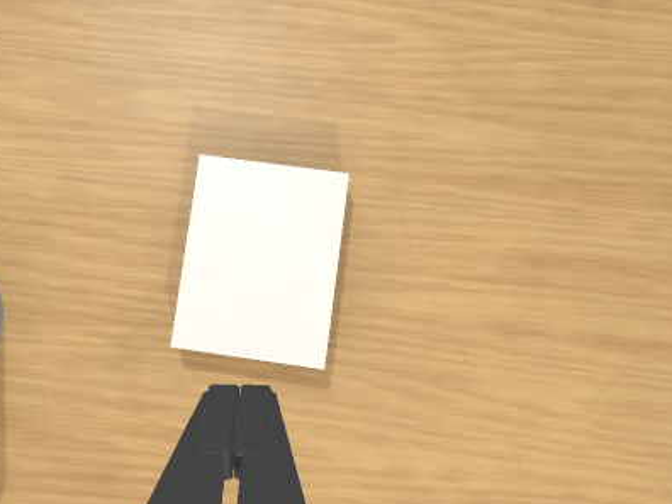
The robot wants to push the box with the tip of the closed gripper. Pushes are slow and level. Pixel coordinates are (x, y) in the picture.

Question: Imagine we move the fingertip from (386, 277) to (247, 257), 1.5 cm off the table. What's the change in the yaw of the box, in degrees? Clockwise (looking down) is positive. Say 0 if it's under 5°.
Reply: 0
